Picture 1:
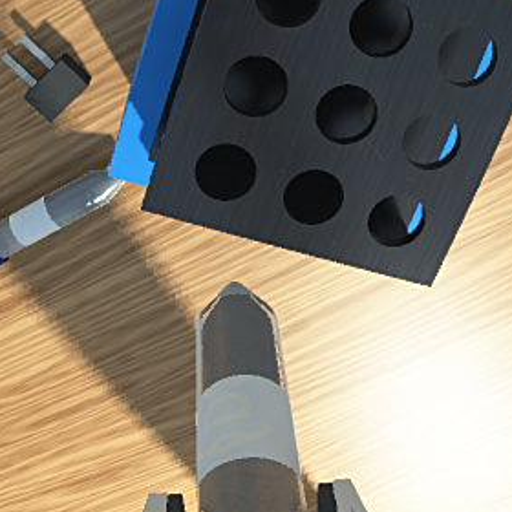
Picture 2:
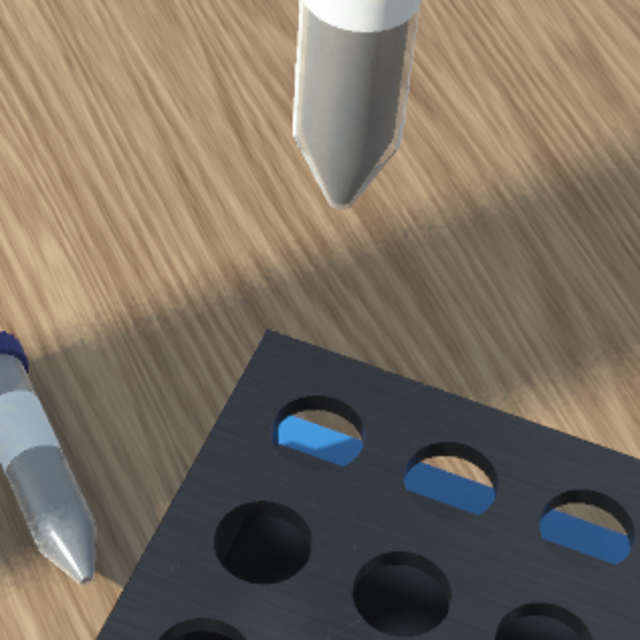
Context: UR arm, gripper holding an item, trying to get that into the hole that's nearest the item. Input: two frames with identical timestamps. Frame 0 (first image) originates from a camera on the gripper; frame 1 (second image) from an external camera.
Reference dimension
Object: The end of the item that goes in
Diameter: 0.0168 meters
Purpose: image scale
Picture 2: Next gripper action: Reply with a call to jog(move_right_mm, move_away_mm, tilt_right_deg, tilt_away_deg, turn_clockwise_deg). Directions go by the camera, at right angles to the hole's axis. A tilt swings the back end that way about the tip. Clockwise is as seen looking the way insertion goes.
jog(0.1, 0.2, 0, 0, 0)
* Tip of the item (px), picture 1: (234, 289)
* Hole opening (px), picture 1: (225, 172)
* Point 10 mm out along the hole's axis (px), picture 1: (226, 187)
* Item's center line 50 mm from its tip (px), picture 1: (246, 445)
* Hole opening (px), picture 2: (318, 432)
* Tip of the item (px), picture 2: (340, 200)
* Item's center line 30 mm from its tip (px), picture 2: (355, 53)
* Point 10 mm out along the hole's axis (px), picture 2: (321, 400)
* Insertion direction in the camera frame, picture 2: [-0.09, 0.57, 0.82]
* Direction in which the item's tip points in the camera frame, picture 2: [-0.09, 0.57, 0.82]
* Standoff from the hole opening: 62.7 mm
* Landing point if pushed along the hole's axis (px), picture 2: (318, 433)
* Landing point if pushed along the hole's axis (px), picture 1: (226, 172)
